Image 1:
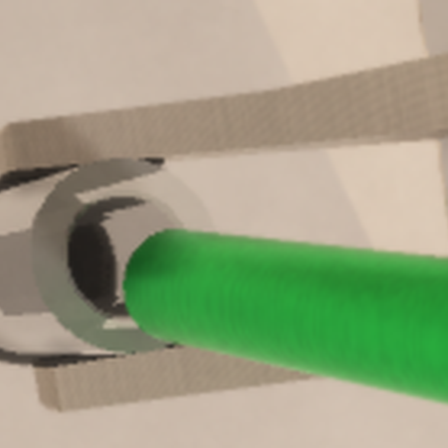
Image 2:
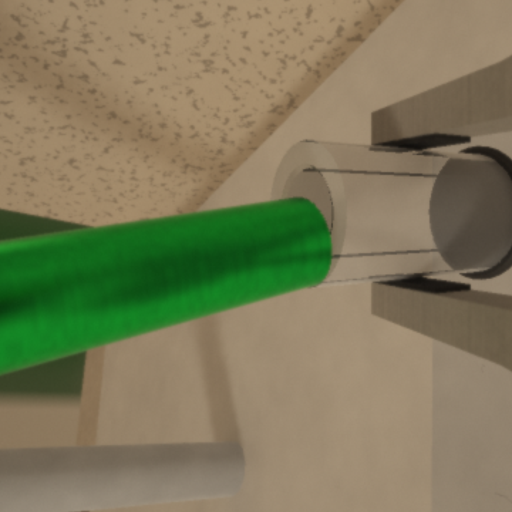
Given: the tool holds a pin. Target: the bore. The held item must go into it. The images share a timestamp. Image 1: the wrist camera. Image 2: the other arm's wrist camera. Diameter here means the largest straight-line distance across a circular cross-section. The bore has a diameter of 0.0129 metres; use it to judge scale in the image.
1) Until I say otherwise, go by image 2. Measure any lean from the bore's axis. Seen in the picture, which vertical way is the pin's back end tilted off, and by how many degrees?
Down, 8°
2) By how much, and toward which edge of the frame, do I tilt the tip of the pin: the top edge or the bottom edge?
8° toward the bottom edge
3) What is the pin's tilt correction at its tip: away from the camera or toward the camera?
The tip needs 5° toward the camera.
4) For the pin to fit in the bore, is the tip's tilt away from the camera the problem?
Yes
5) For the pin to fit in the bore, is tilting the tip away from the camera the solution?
No
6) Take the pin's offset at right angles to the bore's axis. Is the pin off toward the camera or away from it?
toward
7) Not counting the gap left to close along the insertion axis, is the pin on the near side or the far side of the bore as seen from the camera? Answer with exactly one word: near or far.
near
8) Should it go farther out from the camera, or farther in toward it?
Farther out from the camera, 3.4 mm.
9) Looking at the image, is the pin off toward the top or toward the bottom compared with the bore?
It's off toward the bottom of the image.
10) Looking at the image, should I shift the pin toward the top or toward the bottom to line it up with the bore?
Shift it toward the top of the image.
